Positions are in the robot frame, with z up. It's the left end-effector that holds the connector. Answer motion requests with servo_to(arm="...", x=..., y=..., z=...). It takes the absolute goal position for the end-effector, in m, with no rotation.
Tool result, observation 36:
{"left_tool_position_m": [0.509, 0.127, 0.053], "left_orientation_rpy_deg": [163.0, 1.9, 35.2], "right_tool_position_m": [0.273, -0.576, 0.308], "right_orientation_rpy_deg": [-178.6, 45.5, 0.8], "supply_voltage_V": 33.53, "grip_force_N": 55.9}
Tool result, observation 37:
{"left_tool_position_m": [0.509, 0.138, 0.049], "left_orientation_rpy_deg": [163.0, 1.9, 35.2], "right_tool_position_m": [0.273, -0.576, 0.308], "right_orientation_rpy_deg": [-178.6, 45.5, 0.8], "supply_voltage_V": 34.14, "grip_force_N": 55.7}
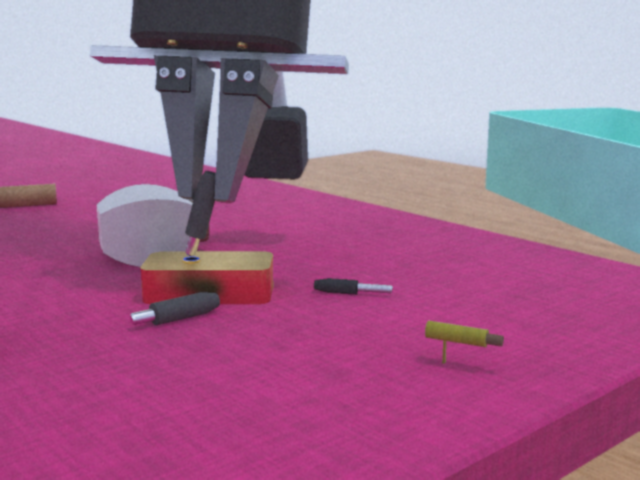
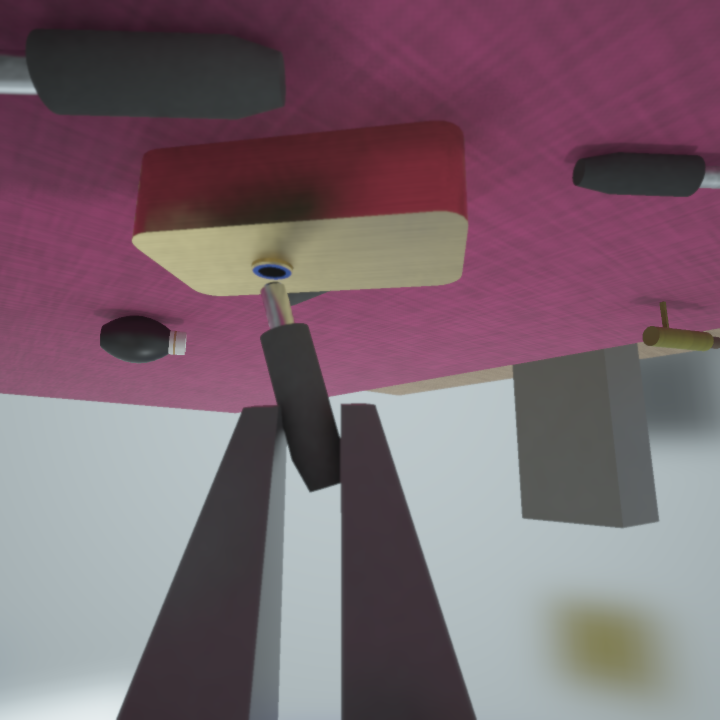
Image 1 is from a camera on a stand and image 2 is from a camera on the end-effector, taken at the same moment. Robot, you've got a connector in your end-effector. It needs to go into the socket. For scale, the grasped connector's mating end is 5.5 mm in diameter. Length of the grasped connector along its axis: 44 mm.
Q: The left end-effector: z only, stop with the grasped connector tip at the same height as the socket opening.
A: servo_to(arm="left", x=0.509, y=0.138, z=0.046)

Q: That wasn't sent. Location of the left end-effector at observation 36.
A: [0.509, 0.127, 0.053]

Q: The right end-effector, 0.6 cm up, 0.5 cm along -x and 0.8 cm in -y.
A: servo_to(arm="right", x=0.268, y=-0.584, z=0.314)

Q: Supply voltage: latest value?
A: 34.14 V
